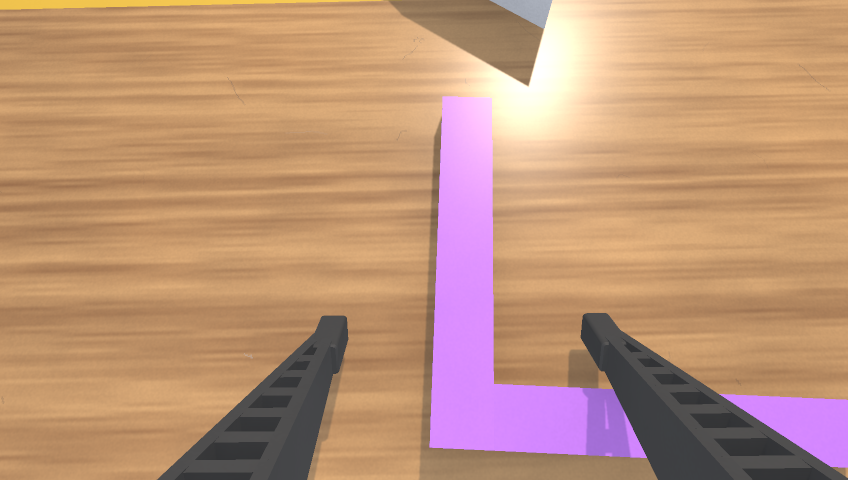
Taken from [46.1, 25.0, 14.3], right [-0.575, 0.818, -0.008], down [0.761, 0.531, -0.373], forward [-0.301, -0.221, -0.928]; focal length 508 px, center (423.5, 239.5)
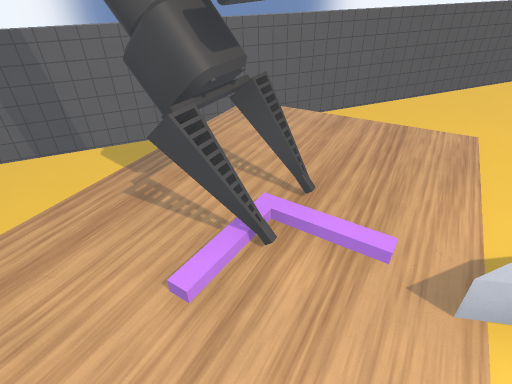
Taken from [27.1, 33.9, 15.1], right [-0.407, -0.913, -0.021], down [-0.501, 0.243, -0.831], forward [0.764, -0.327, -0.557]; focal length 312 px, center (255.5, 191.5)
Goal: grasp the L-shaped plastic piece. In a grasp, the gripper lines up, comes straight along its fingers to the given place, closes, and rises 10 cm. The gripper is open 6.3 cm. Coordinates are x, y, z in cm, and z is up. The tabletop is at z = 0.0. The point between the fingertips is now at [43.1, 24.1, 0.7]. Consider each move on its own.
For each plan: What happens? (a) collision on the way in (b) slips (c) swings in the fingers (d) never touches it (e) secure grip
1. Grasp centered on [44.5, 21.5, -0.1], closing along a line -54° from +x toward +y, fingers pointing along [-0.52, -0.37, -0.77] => a
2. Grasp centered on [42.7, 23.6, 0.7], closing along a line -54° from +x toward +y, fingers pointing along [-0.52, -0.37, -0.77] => e
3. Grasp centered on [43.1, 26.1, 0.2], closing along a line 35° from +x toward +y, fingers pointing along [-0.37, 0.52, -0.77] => a
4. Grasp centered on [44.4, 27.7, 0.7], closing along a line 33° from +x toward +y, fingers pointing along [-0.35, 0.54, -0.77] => e
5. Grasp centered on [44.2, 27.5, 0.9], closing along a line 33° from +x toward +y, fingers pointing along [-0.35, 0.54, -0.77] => e
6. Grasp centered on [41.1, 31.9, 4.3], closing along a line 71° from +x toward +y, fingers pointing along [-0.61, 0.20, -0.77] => d
